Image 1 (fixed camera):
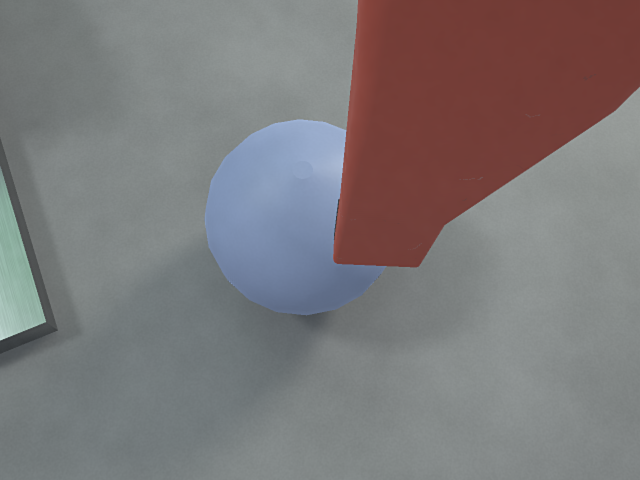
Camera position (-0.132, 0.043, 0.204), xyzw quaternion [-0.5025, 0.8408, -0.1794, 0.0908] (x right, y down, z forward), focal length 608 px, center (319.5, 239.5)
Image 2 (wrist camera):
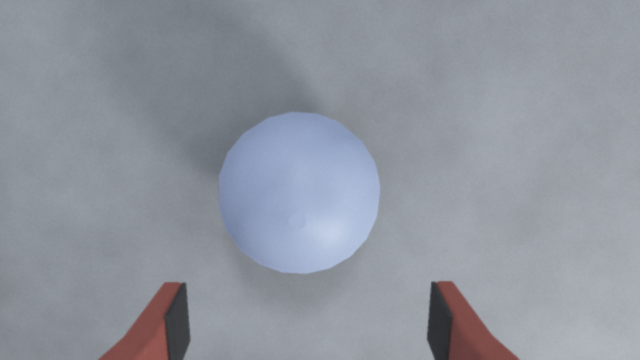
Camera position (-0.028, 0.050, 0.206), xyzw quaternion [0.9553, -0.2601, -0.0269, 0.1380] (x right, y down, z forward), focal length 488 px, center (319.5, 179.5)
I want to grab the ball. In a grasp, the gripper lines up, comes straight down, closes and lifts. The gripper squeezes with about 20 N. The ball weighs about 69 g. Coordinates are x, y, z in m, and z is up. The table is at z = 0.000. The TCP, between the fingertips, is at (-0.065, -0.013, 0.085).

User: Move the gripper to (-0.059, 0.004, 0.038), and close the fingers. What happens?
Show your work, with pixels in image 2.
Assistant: Open fingertips: (207, 199) and (391, 199)
Their height above the table: 0.038 m
Way in: clear.
The fingers overlap it by 0.023 m from their tips.
Width at the pads: 0.057 m
Once gripped, the pads press on it about 10° from head-on.
Weight: about 69 g
Center of mass: (299, 192), 0.001 m horizontally from the middle of where it's gripped
The pads can hold that.
Answer: It's held firmly, and lifts cleanly.

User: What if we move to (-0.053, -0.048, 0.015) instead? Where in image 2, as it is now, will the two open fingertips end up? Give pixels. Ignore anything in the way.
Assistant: (296, 273) and (450, 273)

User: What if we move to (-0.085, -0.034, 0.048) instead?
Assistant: (201, 327) and (383, 326)

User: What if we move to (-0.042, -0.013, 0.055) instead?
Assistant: (267, 231) and (467, 230)

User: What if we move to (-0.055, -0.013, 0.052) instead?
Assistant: (235, 246) and (431, 246)

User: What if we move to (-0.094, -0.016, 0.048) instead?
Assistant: (151, 301) and (337, 300)
